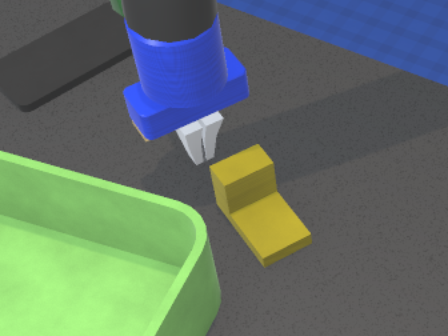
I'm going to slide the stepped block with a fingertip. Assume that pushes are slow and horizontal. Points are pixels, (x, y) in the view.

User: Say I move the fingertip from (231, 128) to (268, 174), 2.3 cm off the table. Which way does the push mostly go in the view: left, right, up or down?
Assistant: down

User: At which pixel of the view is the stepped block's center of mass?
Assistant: (254, 200)

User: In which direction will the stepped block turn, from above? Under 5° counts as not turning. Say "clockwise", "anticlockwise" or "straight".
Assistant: clockwise
